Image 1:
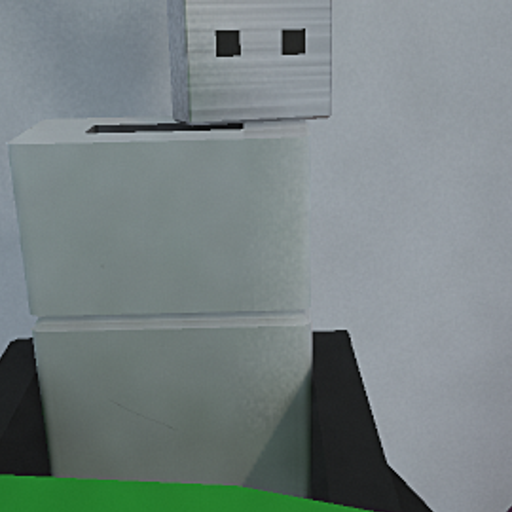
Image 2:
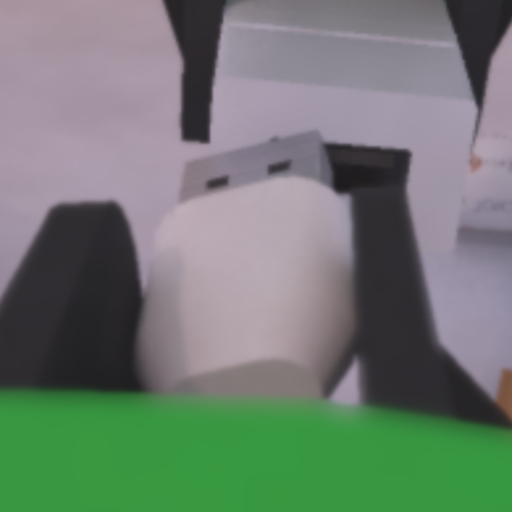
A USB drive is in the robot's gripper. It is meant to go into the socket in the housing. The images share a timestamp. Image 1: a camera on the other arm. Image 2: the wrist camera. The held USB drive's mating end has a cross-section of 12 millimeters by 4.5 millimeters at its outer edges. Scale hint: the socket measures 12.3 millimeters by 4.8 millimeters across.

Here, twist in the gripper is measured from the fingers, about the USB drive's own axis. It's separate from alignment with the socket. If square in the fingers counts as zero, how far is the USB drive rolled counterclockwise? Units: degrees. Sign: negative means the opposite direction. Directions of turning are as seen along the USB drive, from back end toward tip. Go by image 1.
12
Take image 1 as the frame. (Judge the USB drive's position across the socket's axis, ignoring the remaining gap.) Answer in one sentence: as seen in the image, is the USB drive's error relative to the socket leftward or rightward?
Its error is rightward.
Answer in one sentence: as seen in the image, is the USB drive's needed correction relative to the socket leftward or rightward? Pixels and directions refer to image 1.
Its needed correction is leftward.
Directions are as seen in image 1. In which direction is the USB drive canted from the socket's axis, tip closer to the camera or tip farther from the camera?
Closer
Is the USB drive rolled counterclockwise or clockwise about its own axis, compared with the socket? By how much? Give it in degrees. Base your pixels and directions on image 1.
Counterclockwise, 21°
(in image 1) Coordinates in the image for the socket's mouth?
x=166, y=127
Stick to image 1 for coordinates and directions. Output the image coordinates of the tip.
x=252, y=120
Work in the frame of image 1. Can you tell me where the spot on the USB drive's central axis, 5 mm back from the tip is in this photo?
x=250, y=52
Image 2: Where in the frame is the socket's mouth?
x=338, y=169
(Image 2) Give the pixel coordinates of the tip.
x=258, y=167
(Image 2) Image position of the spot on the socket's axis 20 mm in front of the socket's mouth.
x=345, y=281
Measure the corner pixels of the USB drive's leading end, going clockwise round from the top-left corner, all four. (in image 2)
x=183, y=161, x=318, y=127, x=332, y=173, x=200, y=205
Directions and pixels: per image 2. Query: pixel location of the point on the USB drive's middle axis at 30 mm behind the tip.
x=244, y=367
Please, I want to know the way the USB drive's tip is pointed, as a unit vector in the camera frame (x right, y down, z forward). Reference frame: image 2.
[-0.03, -0.55, 0.83]
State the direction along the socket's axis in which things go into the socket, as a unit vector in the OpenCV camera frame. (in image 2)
[-0.04, -0.52, 0.85]
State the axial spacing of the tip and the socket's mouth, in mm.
0 mm
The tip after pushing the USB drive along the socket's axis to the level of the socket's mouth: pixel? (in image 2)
x=258, y=165
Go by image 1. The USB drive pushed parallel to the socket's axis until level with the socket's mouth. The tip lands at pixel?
x=252, y=124
